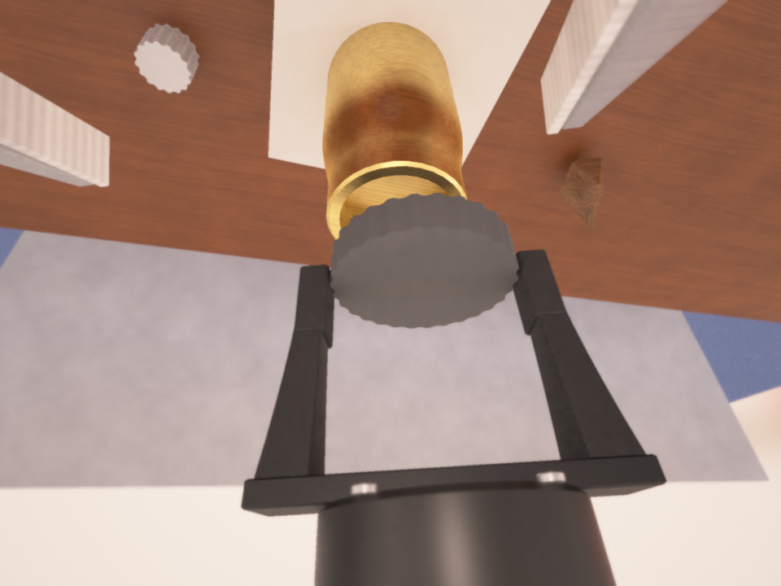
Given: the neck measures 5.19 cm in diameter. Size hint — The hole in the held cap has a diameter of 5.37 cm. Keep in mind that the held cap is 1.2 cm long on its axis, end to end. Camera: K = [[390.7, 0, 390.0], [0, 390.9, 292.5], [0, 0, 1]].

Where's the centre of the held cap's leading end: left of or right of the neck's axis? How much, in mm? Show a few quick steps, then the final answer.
Leading end at (420, 257), neck at (397, 221)
Gap along the axis ≈ 20.6 mm
Pushed straight on, it lands at (416, 212)
Its miss has a component of 19.2 px right
Scale that way ≈ 2.76 px/mm
Offset = 19.2 / 2.76 = 7.0 mm
Answer: right, 7.0 mm
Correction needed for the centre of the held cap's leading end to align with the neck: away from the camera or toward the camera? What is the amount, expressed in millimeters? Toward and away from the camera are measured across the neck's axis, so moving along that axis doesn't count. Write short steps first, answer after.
Leading end at (420, 257), neck at (397, 221)
Gap along the axis ≈ 20.6 mm
Pushed straight on, it lands at (416, 212)
Its miss has a component of 7.0 px toward the camera
Scale that way ≈ 1.95 px/mm
Offset = 7.0 / 1.95 = 3.6 mm
Answer: away, 3.6 mm
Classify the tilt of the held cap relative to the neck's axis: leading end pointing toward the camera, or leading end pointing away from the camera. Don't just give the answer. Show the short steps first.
Leading end at (420, 257)
10 mm back along its center line: (423, 283)
If it were straight, that would be at (423, 282)
The difference has a component of 0.6 px away from the camera
At about 1.79 px/mm, that's 0.6 / 1.79 = 0.3 mm
Its back end leans asin(0.3 / 10) = 2° that way, so its leading end points toward the camera
Answer: toward
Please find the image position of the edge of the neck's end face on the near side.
(391, 166)
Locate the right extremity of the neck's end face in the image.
(465, 214)
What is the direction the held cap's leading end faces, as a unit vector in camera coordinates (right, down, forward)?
[-0.03, -0.85, 0.52]
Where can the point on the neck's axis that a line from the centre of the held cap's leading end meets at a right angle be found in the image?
(400, 266)
